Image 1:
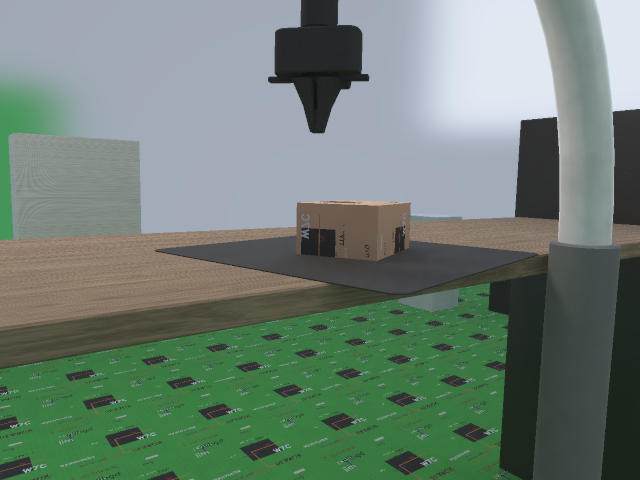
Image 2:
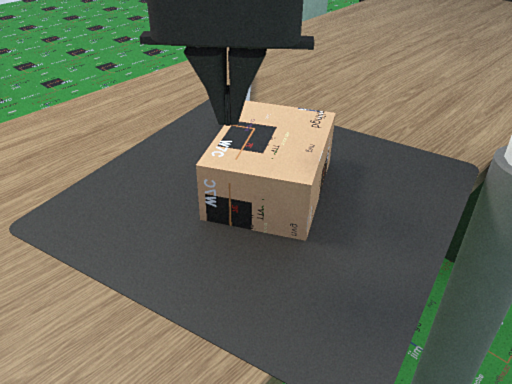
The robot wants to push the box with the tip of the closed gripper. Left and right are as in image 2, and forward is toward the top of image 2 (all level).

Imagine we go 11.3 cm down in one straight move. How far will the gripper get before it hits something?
All the way
